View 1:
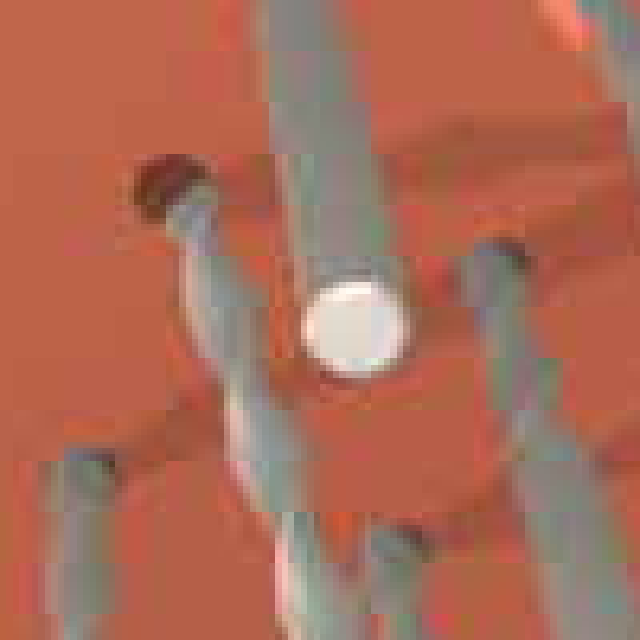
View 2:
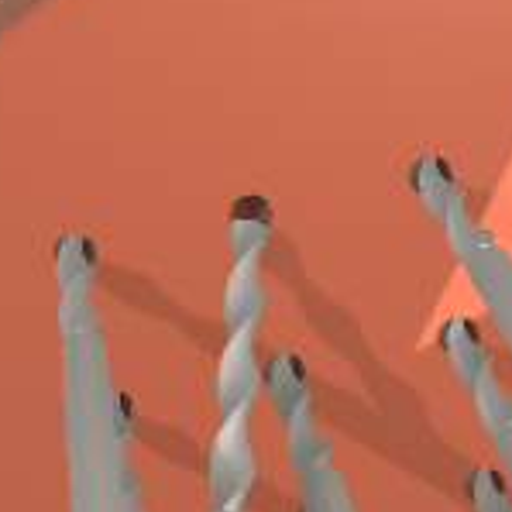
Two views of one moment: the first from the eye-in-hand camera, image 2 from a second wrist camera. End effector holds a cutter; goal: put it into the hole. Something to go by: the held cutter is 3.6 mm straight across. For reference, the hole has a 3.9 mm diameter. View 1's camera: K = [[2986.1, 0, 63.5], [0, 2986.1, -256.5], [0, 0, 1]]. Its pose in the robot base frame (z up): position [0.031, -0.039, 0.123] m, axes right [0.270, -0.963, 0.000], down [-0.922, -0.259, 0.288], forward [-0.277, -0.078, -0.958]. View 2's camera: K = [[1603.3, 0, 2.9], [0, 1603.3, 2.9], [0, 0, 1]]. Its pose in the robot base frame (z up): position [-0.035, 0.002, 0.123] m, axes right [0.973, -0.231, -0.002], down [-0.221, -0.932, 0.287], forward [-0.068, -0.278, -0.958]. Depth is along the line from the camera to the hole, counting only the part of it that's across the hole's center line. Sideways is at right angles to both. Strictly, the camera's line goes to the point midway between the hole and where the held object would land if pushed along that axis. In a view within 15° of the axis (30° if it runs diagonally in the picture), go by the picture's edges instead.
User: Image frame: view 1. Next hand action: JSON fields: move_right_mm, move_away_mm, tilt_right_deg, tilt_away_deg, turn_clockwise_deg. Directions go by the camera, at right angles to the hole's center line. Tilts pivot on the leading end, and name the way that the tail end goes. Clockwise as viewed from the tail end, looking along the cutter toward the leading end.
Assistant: {"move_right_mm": -0.8, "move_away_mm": -0.6, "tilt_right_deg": -9, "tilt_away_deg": -19, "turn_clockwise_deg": 0}
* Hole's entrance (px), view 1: (173, 191)
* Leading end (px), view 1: (190, 205)
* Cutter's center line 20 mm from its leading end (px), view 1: (292, 521)
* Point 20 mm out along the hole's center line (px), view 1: (189, 394)
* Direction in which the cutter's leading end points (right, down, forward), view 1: [-0.19, -0.56, 0.81]
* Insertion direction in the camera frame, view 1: [0.00, -0.29, 0.96]
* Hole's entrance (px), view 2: (250, 214)
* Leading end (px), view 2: (250, 226)
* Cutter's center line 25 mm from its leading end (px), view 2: (234, 444)
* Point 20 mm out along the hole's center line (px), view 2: (288, 320)
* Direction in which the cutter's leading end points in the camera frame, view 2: [0.18, -0.57, 0.81]
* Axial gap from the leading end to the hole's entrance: 0.5 mm
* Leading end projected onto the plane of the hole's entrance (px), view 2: (250, 224)
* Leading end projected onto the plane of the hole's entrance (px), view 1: (190, 201)
